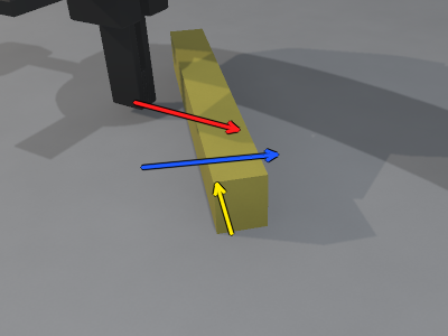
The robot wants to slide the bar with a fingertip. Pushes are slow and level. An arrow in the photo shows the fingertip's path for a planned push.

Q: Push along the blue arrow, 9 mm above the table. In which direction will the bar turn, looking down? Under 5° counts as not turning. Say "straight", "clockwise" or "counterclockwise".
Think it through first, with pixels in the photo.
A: The push goes from (142, 167) to (276, 154).
In the photo, it goes mostly right.
The center of mass is at (207, 106). Projected to the push's height, it's at (208, 112).
The push's line passes below the center of mass.
Pushing right, below the center of mass, turns it counterclockwise.
Answer: counterclockwise
